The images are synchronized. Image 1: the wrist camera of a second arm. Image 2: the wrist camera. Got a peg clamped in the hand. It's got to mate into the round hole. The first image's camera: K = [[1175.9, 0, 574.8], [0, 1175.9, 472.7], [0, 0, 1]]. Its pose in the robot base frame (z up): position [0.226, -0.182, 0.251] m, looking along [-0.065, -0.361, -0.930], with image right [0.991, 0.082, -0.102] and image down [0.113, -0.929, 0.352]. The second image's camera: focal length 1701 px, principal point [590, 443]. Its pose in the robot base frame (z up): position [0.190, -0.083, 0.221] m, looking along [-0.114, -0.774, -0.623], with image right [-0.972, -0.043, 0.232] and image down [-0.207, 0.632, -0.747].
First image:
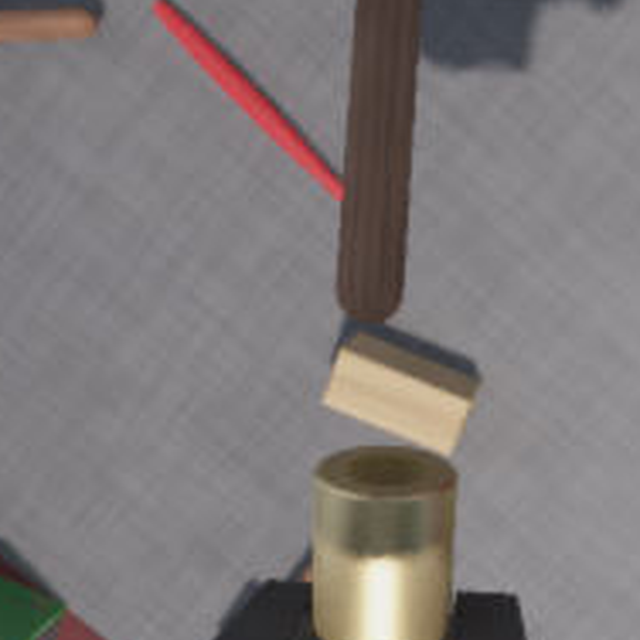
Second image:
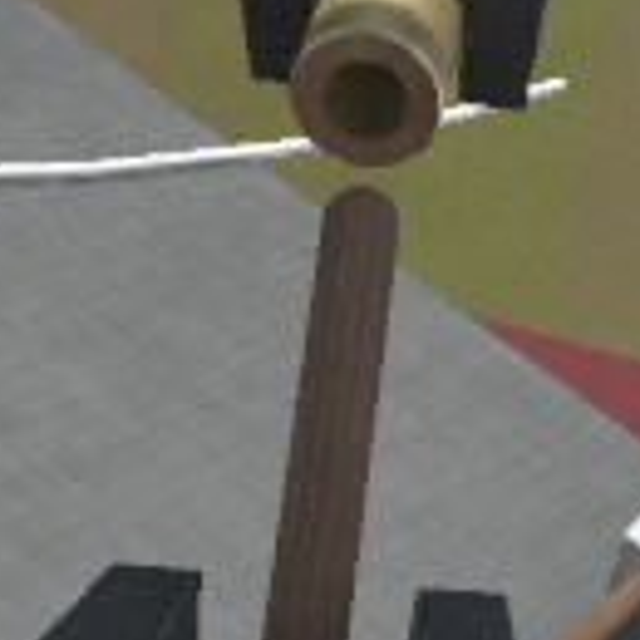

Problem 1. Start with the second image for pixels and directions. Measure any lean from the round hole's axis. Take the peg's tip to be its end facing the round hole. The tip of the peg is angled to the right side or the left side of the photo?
It is angled to the left side.

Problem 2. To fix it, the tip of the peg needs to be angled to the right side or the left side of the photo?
It needs to be angled to the right side.

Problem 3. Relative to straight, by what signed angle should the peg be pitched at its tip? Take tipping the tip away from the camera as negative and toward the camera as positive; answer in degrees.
-29°

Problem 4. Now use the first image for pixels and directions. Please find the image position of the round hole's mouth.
[386, 470]

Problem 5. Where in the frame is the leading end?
[367, 322]

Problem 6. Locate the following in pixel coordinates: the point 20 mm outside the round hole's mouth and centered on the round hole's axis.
[390, 279]

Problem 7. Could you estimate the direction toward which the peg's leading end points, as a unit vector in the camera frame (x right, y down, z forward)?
[-0.04, 0.99, -0.14]

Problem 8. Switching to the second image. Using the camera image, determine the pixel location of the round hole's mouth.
[365, 101]

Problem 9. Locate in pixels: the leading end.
[365, 191]

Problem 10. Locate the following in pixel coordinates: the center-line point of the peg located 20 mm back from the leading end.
[337, 400]

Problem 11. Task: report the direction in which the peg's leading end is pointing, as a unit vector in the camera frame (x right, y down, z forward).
[0.07, -0.93, 0.37]

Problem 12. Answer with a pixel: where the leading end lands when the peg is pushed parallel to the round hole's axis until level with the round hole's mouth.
[388, 110]

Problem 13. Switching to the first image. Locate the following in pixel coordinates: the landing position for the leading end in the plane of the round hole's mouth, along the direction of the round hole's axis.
[365, 465]

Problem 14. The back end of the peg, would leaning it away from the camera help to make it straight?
No

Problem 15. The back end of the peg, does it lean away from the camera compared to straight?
Yes
